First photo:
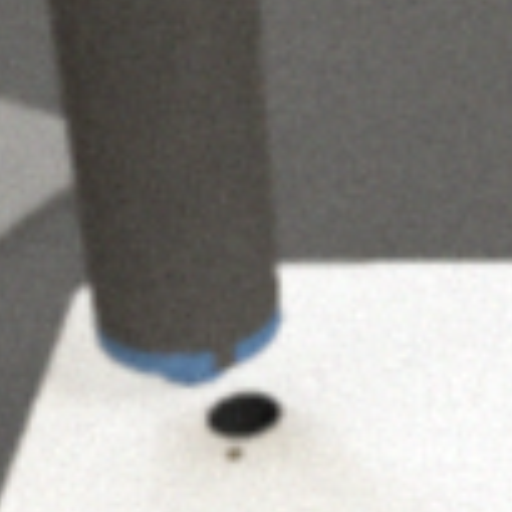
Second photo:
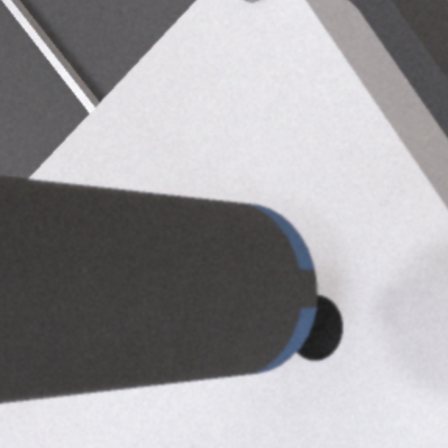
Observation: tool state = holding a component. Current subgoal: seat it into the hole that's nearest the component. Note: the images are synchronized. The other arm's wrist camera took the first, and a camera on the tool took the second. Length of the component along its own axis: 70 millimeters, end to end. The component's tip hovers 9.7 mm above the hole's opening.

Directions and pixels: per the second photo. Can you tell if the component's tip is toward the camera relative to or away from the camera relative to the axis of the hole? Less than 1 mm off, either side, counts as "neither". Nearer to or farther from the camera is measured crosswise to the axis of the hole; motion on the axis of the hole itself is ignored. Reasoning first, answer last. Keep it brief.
The second photo: tip at [279, 289], hole at [314, 327]
The first photo: tip at [193, 365], hole at [244, 414]
Let g be the gap along the axis, d the offset away from the second photo's camera, and s the offset downward in the second photo
s ≈ -4.8 mm
In the second photo it looks 4.6 mm out along the axis: 0.6 g + 0.8 d + 0.02 s = 4.6
In the first photo it looks 6.6 mm out along the axis: 0.78 g - 0.51 d + 0.35 s = 6.6
Solving: g = 9.7 mm, d = -1.4 mm
Final answer: Toward
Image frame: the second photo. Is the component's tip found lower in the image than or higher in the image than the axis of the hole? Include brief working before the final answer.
Tip at [279, 289], hole at [314, 327]
Gap along the axis ≈ 9.7 mm
Pushed straight in, it lands at [325, 293]
Its miss has a component of 34.8 px up in the image
Scale that way ≈ 7.22 px/mm
Offset = 34.8 / 7.22 = 4.8 mm
Final answer: Higher
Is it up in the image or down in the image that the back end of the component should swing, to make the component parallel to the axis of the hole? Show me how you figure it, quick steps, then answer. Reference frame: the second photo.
Tip at [279, 289]
30 mm back along its center line: [80, 289]
If it were straight, that would be at [83, 269]
The difference has a component of 19.9 px down in the image
At about 9.86 px/mm, that's 19.9 / 9.86 = 2.0 mm
Its back end leans asin(2.0 / 30) = 4° that way, so its tip points up in the image
Final answer: Up
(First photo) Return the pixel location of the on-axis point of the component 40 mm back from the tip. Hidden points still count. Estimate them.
[159, 53]
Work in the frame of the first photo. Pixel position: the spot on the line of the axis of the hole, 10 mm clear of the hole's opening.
[232, 348]
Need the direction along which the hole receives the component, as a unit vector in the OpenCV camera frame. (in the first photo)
[0.08, 0.78, 0.62]
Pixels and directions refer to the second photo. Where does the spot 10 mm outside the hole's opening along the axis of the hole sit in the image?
[266, 325]
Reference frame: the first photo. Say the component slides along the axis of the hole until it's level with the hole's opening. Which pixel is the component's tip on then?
[205, 430]
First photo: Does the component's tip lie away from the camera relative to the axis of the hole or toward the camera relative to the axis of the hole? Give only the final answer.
Toward
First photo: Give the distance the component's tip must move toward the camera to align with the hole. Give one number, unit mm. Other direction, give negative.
-1.6
